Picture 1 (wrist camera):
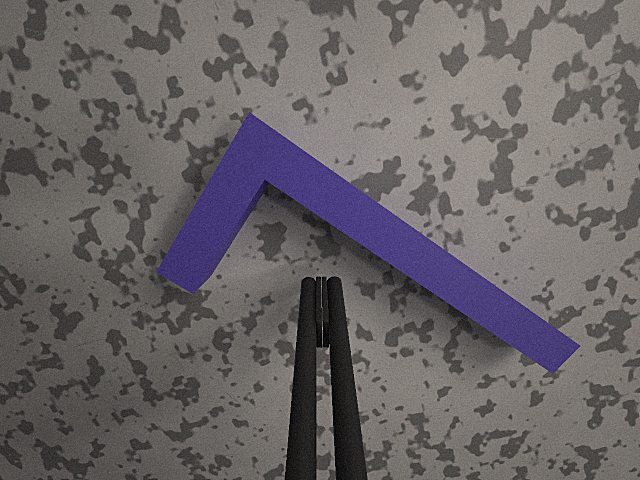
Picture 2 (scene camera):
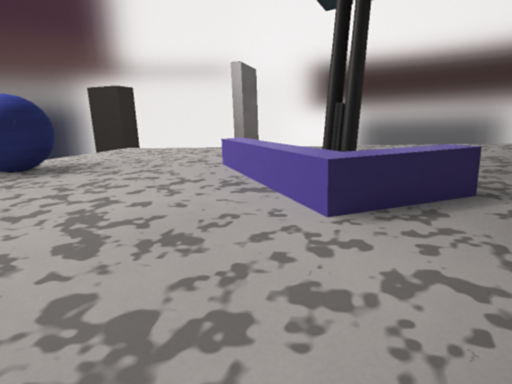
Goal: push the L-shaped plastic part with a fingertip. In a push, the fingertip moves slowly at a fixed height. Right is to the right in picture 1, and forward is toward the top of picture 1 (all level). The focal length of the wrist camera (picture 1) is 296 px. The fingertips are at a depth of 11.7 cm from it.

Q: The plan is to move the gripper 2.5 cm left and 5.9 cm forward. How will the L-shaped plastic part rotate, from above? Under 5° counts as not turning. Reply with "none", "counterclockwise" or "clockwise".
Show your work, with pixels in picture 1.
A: The push goes from (321, 288) to (250, 128).
In picture 1, it goes mostly up.
The center of mass is at (362, 243).
The push's line passes left of the center of mass.
Pushing up, left of the center of mass, turns it clockwise.
Answer: clockwise

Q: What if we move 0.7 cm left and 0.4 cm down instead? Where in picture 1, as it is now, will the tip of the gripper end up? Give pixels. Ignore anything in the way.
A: (303, 284)

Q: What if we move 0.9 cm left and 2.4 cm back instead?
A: (299, 343)
